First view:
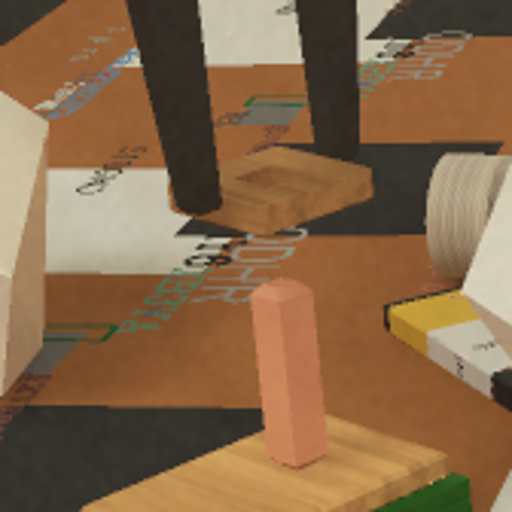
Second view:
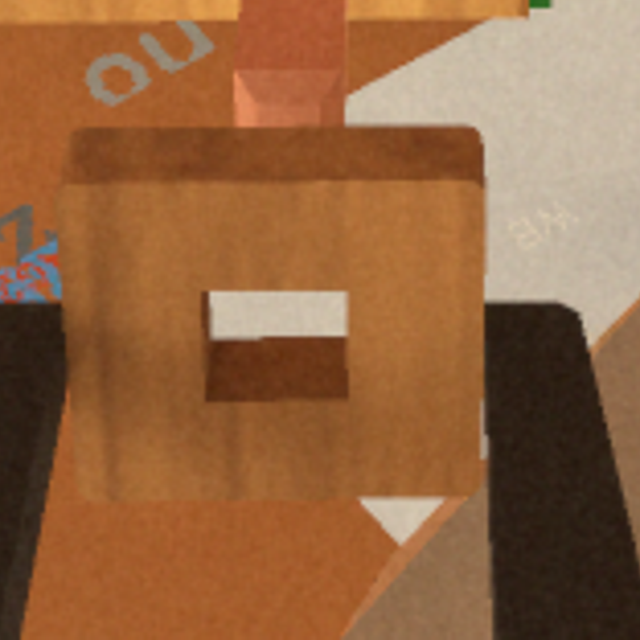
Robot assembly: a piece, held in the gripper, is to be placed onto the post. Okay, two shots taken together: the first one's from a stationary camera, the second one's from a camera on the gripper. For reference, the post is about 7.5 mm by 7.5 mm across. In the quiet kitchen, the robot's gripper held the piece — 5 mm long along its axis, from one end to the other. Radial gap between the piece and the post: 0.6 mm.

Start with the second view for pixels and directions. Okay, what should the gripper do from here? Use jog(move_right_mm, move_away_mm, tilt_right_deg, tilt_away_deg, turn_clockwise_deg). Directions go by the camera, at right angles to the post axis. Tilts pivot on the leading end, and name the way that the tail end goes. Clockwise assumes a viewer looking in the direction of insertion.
jog(0.1, 0.1, 0, 0, 0)
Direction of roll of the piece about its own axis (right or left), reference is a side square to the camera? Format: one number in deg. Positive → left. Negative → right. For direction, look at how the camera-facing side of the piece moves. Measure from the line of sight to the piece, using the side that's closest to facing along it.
4
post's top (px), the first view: (280, 282)
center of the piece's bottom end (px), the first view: (271, 204)
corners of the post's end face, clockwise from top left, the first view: (262, 284), (281, 276), (298, 281), (279, 288)
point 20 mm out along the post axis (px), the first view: (268, 170)
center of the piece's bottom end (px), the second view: (278, 284)
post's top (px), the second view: (288, 129)
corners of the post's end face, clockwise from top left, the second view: (256, 104), (319, 103), (320, 153), (258, 154)
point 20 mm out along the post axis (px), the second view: (275, 360)
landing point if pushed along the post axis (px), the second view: (287, 128)
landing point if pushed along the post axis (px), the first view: (279, 282)
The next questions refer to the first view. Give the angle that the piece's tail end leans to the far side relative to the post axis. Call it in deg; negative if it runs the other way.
0
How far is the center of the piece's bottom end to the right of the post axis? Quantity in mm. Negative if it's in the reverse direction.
0
